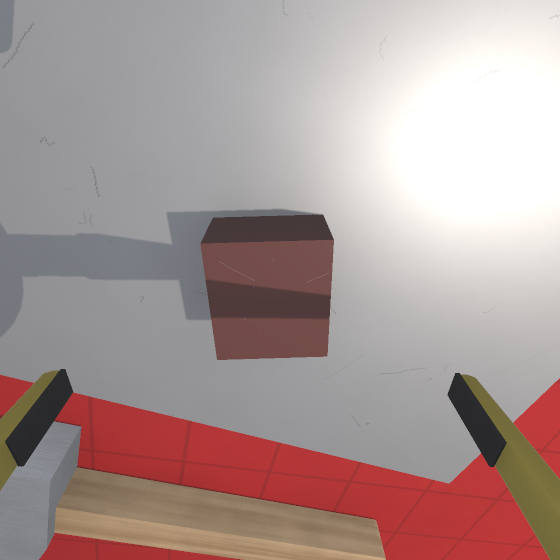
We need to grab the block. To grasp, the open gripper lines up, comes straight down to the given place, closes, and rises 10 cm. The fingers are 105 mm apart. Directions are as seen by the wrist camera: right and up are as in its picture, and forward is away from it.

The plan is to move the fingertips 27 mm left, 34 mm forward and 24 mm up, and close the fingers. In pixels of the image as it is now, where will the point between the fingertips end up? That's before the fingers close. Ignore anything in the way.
(196, 291)

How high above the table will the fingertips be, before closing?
21 mm

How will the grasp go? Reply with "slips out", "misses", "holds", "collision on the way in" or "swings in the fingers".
holds

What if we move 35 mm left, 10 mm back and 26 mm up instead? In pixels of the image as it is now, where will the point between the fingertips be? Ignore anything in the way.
(117, 288)

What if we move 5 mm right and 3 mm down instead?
(280, 392)

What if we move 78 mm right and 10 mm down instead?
(545, 418)

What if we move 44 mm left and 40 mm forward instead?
(156, 351)

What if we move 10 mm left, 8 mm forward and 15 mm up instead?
(231, 323)

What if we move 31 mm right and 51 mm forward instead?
(343, 346)

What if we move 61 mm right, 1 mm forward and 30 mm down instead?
(481, 487)
